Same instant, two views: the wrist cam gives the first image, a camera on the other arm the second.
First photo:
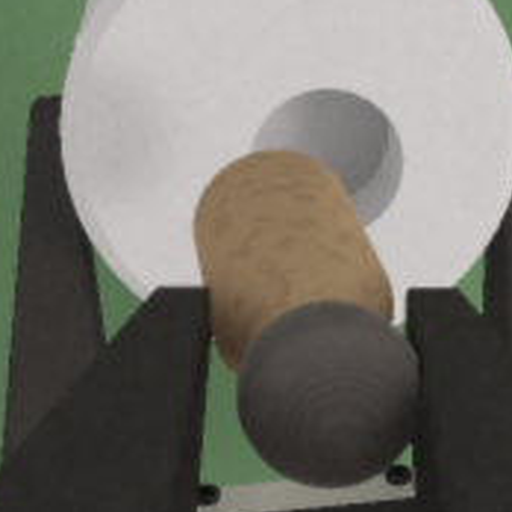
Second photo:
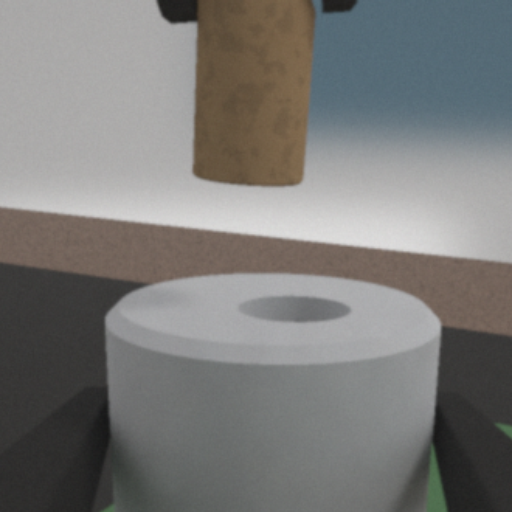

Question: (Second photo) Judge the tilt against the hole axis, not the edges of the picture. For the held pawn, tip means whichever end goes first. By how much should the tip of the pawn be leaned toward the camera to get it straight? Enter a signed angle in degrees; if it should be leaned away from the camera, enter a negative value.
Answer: 2°

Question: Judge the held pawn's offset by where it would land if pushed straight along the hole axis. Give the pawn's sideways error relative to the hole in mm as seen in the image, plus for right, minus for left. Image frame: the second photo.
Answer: -8 mm

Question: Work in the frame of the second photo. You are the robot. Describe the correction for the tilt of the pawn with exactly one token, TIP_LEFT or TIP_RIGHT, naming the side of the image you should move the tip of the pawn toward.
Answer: TIP_RIGHT
